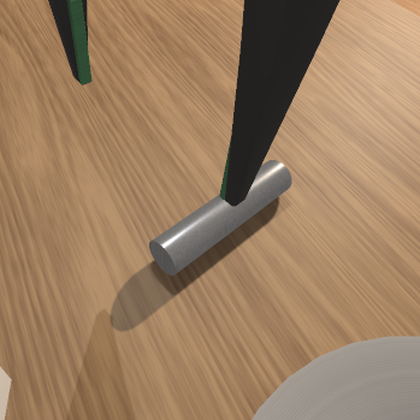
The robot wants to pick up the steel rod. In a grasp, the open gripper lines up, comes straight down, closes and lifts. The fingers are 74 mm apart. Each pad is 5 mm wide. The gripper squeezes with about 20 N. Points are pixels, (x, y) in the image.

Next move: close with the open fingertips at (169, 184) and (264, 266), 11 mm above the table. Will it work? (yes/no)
yes
